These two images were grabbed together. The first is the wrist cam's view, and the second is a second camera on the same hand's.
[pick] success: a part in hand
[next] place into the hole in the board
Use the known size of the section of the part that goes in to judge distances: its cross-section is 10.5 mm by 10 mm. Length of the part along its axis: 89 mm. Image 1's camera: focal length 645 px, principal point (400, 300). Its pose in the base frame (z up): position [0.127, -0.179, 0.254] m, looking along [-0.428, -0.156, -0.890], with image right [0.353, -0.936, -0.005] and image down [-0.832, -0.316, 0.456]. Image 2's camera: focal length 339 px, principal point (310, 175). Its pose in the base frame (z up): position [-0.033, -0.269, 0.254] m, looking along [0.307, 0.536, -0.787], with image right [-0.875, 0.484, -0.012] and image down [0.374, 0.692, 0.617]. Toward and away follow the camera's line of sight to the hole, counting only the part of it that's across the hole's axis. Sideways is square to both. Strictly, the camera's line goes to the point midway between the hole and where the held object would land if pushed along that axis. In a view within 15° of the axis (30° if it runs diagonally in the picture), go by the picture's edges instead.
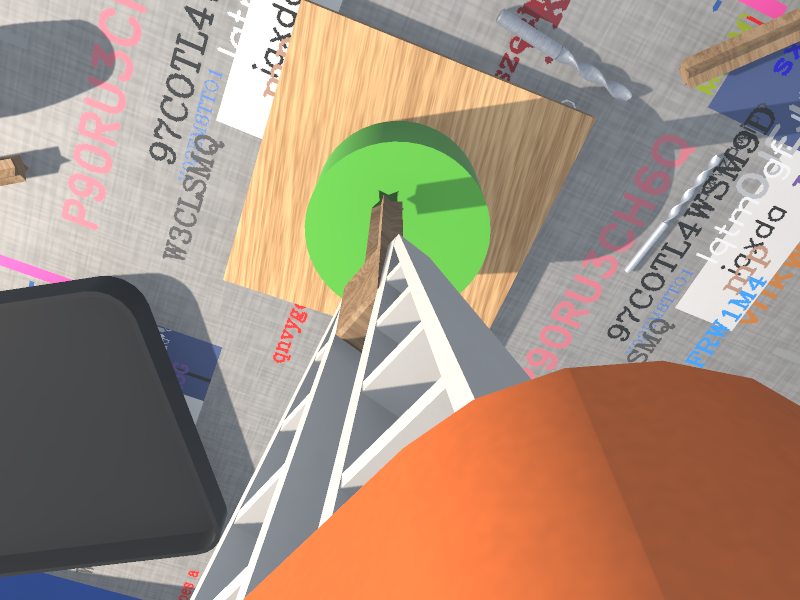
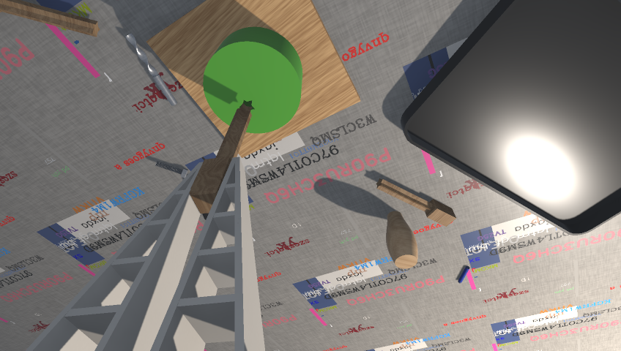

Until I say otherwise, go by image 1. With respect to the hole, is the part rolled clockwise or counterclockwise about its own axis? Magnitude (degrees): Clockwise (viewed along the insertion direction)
clockwise, 19 degrees
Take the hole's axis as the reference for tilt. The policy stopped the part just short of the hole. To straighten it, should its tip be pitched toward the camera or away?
Its tip should be pitched toward the camera.
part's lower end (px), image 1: (388, 210)
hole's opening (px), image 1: (388, 203)
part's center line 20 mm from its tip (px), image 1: (387, 228)
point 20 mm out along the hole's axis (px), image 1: (386, 224)
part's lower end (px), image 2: (245, 110)
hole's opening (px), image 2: (246, 105)
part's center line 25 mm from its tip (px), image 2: (237, 130)
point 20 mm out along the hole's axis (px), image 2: (241, 120)
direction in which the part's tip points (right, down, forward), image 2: [0.05, -0.64, 0.77]
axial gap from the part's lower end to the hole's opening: 6.3 mm
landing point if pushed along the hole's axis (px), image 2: (246, 105)
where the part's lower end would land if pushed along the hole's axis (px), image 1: (388, 203)
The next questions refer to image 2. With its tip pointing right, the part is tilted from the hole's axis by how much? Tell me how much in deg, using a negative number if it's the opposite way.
+1
